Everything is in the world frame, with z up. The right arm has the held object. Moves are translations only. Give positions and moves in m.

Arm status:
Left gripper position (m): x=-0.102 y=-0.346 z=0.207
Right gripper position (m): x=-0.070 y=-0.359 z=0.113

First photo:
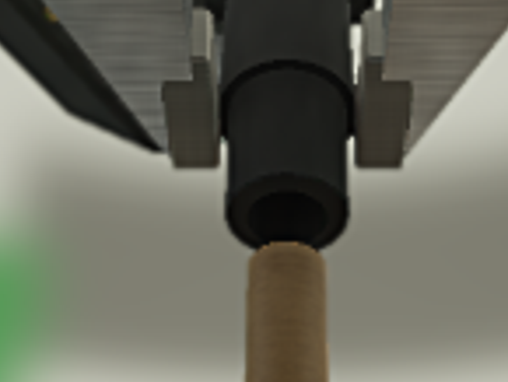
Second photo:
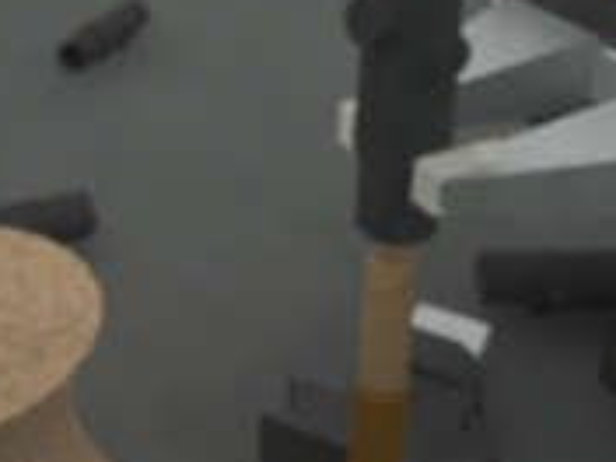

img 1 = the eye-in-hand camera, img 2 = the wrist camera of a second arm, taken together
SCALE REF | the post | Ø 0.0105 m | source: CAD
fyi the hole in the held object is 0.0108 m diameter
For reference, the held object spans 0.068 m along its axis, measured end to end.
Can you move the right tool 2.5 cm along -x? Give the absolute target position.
x=-0.095 y=-0.359 z=0.113

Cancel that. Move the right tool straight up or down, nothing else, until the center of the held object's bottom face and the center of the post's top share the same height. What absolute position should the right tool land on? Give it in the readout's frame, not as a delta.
x=-0.070 y=-0.359 z=0.106
